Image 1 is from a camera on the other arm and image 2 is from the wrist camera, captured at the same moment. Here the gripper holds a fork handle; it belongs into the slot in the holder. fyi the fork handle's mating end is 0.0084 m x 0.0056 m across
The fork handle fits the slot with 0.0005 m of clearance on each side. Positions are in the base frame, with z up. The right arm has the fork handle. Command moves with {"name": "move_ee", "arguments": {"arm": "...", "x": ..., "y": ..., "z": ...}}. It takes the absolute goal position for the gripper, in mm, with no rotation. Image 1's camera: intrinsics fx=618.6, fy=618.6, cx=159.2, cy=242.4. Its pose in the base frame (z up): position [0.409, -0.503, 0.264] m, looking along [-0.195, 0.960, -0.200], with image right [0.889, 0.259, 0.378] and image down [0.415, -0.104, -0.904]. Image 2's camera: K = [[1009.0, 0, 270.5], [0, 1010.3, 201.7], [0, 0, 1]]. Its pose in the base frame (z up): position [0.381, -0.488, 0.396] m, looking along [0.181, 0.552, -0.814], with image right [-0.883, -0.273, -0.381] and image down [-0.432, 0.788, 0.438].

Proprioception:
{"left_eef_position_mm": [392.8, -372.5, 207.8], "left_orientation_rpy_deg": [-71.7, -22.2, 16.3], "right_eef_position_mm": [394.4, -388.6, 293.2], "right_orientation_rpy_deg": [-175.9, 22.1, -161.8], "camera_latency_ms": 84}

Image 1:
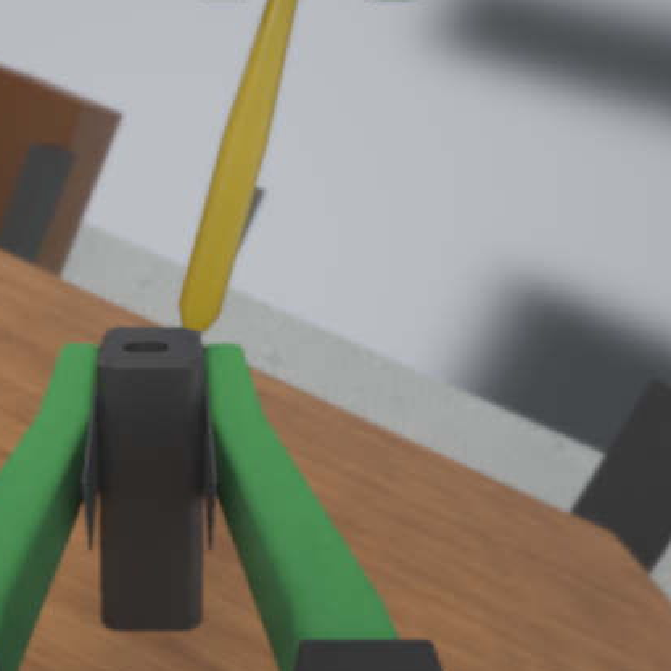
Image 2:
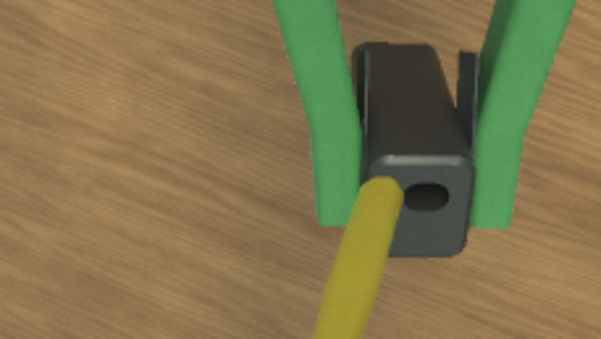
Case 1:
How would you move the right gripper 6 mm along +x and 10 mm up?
{"name": "move_ee", "arguments": {"arm": "right", "x": 400.4, "y": -388.6, "z": 303.2}}
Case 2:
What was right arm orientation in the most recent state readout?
[-175.9, 22.1, -161.8]
